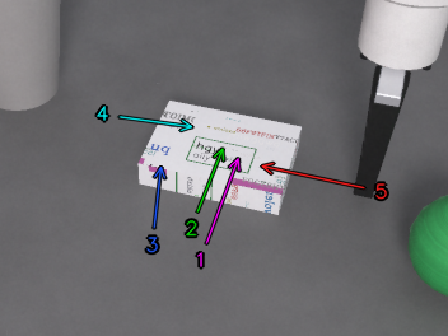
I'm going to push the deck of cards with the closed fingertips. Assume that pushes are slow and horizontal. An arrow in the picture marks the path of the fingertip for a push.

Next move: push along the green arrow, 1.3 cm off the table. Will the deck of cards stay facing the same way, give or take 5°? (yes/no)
yes
